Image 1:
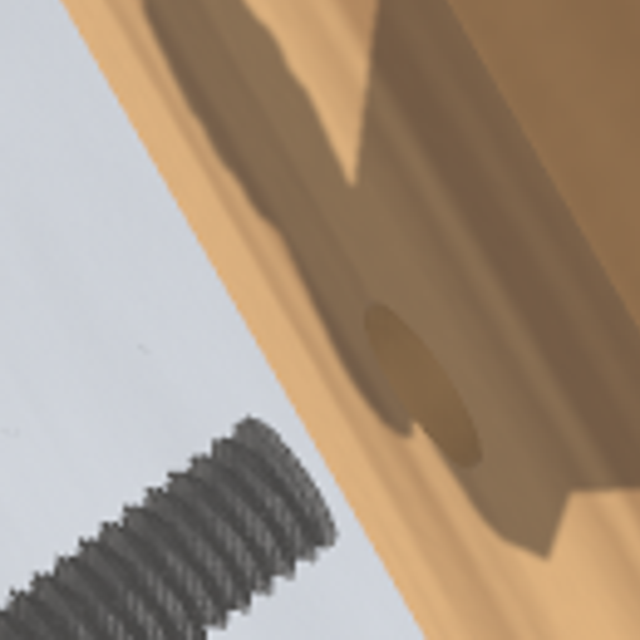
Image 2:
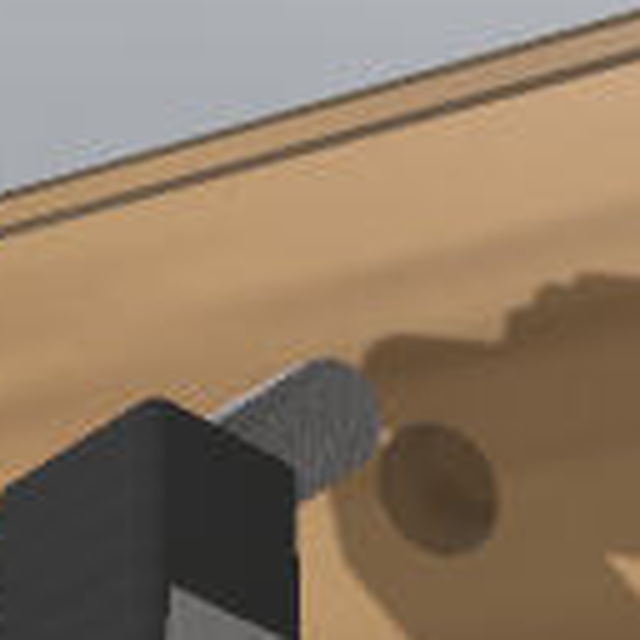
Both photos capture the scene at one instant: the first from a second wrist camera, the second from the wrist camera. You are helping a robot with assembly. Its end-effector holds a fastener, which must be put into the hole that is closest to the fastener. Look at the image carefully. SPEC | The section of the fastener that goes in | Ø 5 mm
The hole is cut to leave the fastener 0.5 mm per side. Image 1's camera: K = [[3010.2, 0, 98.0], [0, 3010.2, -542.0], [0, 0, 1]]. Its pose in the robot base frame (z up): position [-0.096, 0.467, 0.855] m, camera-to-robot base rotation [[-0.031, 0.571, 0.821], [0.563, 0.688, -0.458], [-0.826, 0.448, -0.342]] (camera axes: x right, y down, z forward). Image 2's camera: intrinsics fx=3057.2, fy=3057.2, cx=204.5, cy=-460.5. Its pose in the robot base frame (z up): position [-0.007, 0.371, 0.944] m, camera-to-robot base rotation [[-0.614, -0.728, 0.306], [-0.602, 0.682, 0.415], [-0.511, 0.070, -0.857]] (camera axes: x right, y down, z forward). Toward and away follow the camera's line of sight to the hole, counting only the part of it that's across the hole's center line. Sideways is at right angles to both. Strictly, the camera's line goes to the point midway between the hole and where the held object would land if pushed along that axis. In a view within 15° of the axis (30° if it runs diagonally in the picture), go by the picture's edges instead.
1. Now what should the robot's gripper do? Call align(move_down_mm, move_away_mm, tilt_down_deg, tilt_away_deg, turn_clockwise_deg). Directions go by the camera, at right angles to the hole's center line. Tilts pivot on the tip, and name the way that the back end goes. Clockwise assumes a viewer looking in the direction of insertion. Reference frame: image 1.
align(-0.1, -5.1, -2, -1, 0)
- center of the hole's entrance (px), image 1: [421, 385]
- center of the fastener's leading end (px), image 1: [293, 478]
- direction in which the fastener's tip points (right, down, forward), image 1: [0.81, -0.48, 0.34]
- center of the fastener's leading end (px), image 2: [334, 410]
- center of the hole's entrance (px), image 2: [437, 489]
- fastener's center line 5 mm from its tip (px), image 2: [274, 448]
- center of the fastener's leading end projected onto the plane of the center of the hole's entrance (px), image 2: [376, 383]
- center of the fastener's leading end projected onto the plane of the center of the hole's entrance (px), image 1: [387, 412]

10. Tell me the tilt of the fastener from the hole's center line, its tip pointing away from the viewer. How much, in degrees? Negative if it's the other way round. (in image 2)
-1.7
